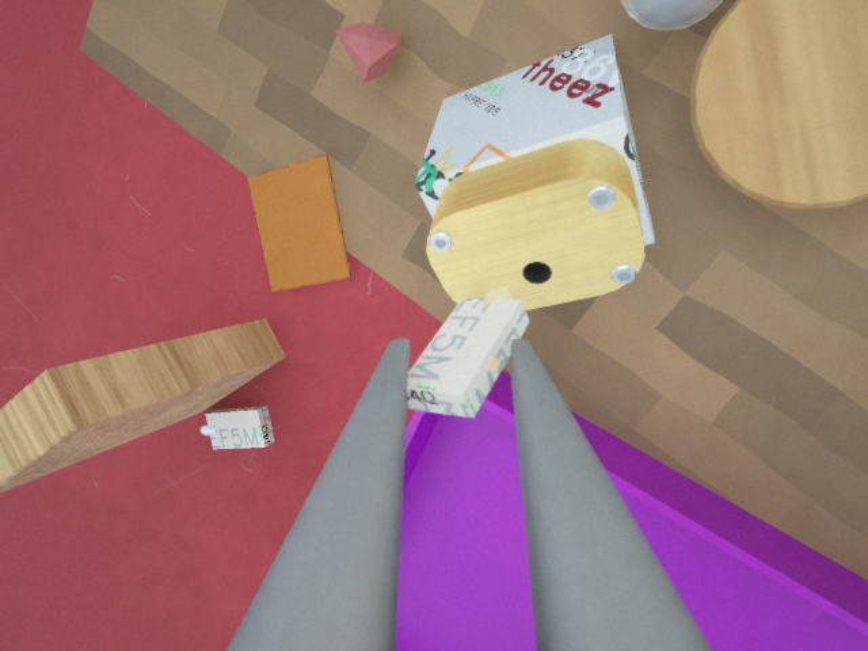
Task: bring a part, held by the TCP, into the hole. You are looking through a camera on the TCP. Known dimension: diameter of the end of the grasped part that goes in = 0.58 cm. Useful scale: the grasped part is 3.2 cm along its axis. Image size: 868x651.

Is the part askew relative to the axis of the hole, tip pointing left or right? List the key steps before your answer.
Tip at (506, 292)
30 mm back along its center line: (439, 394)
If it were straight, that would be at (494, 408)
The difference has a component of 55.8 px left
At about 5.69 px/mm, that's 55.8 / 5.69 = 9.8 mm
Its back end leans asin(9.8 / 30) = 19° that way, so its tip points right
Answer: Right
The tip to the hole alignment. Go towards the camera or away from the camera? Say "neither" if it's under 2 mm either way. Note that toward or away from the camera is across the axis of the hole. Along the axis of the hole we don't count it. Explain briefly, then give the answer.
Tip at (506, 292), hole at (537, 273)
Gap along the axis ≈ 11.8 mm
Pushed straight in, it lands at (510, 256)
Its miss has a component of 14.8 px towards the camera
Scale that way ≈ 3.43 px/mm
Offset = 14.8 / 3.43 = 4.3 mm
Answer: Away
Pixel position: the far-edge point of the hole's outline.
(535, 283)
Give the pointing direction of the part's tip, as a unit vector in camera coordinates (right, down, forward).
[0.48, -0.64, 0.60]
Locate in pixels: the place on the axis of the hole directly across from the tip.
(535, 309)
